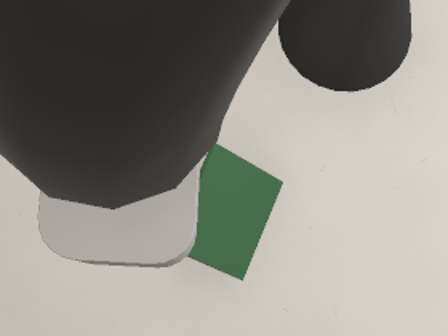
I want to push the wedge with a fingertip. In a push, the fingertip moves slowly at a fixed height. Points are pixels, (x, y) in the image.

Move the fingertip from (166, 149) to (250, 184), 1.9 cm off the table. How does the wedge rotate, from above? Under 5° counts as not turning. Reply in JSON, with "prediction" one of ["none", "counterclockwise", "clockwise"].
{"prediction": "clockwise"}
